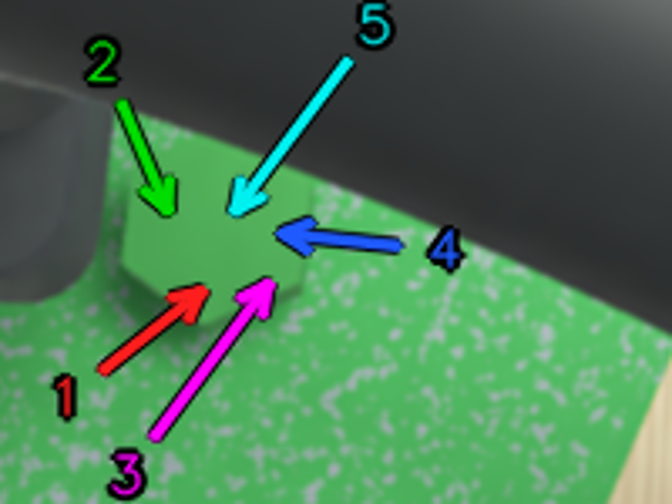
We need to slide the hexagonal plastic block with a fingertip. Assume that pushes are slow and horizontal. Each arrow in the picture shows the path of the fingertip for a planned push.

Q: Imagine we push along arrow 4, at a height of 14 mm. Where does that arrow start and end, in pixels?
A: From (396, 245) to (282, 233)

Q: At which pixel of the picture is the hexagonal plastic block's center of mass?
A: (220, 229)

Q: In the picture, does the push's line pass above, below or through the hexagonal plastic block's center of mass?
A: Through it

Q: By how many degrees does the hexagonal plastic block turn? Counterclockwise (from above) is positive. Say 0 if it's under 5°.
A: 0
